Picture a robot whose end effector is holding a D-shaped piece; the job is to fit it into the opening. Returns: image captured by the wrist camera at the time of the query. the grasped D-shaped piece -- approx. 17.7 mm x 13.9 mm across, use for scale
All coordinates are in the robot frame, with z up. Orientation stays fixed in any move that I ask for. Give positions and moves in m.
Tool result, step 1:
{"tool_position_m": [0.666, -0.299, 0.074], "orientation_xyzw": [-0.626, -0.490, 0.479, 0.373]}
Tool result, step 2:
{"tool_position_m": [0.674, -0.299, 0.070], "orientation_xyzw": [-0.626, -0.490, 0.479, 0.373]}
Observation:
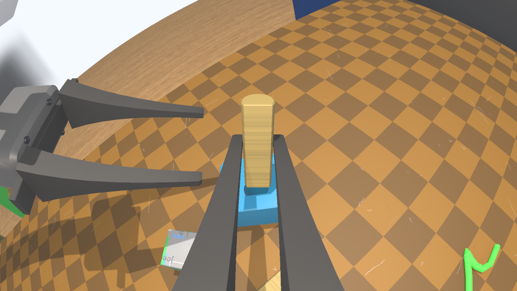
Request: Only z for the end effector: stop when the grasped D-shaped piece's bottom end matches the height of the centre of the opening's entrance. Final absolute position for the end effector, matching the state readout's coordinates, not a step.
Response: [0.674, -0.299, 0.062]
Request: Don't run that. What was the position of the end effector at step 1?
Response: [0.666, -0.299, 0.074]
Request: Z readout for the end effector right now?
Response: 0.070
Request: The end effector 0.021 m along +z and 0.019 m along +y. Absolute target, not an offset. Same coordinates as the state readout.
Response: [0.674, -0.280, 0.091]
